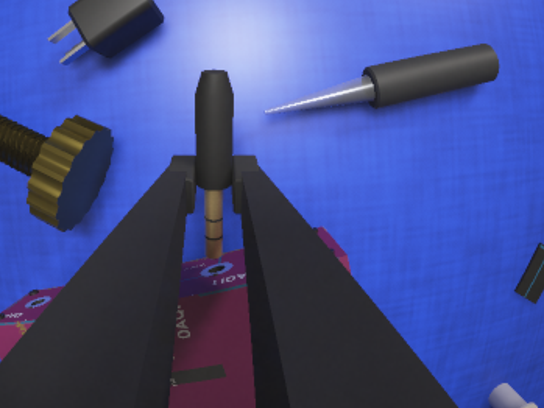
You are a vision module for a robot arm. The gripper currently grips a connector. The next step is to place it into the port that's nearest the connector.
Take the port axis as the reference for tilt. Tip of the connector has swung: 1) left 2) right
1
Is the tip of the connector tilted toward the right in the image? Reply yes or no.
no
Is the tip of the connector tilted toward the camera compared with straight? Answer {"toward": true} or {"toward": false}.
{"toward": false}
